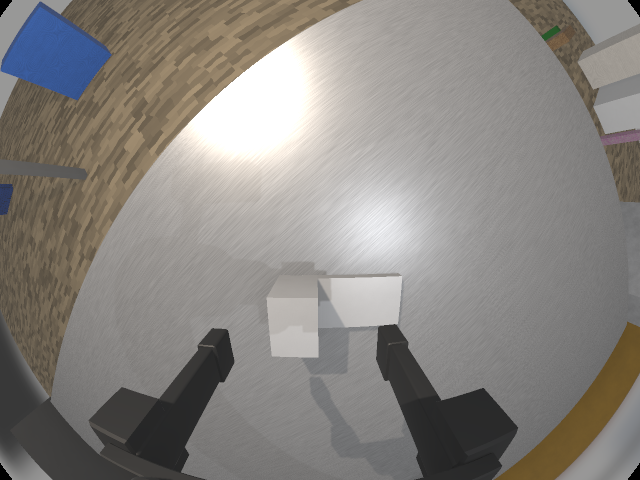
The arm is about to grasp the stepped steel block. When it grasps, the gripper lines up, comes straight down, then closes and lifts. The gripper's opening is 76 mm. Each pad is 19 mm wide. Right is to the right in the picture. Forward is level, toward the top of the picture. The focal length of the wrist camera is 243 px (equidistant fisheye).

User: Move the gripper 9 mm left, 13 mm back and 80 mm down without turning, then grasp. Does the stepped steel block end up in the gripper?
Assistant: Yes.

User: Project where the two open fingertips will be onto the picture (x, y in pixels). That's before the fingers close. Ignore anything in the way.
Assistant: [253, 310] and [343, 308]
